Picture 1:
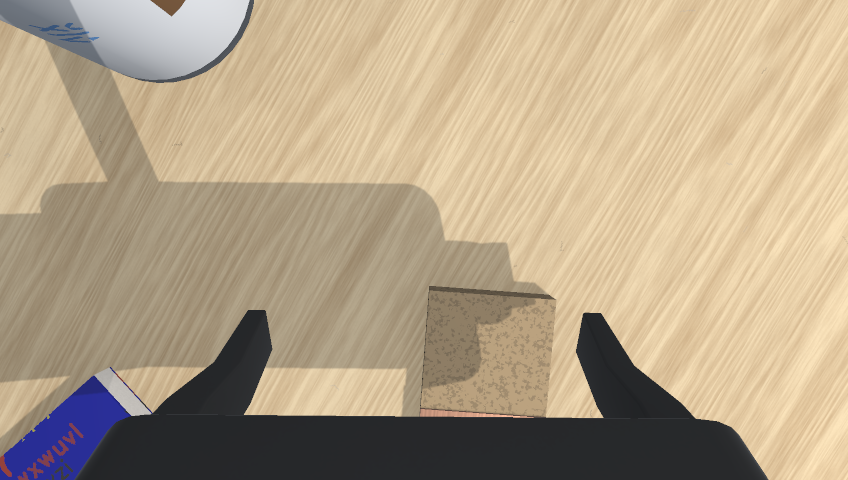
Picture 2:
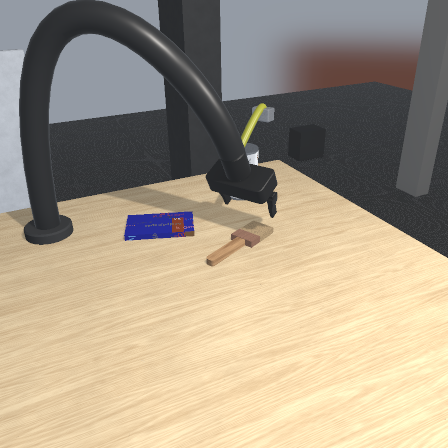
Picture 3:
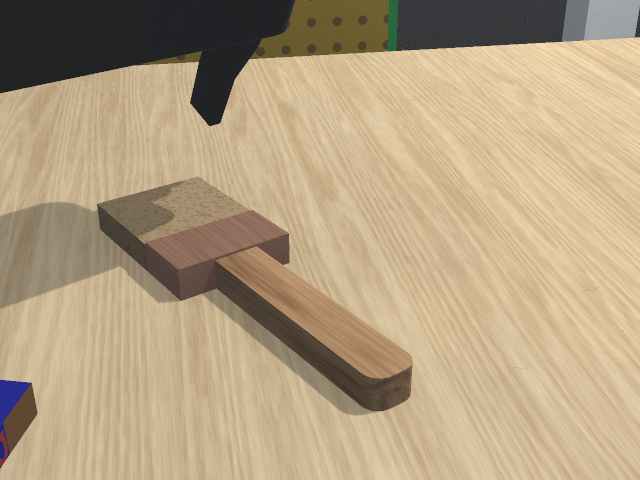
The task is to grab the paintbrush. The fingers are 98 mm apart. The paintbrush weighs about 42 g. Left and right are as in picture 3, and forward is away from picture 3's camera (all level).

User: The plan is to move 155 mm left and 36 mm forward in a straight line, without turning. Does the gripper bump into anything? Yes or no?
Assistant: Yes
